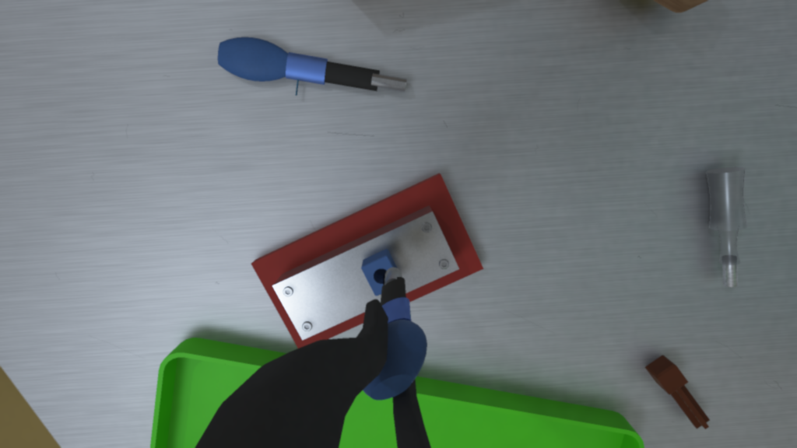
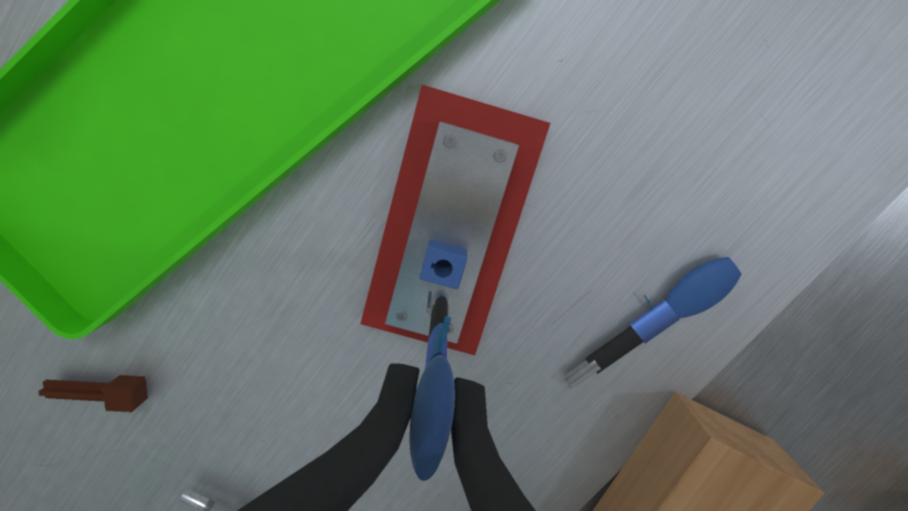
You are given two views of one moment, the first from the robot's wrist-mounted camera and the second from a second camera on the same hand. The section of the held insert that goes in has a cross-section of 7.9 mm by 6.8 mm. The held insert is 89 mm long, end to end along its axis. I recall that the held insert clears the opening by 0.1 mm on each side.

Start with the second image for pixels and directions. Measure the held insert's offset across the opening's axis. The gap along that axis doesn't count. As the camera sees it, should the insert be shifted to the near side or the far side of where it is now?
the near side
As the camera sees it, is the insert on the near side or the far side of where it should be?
the far side
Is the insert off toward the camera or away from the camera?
away from the camera
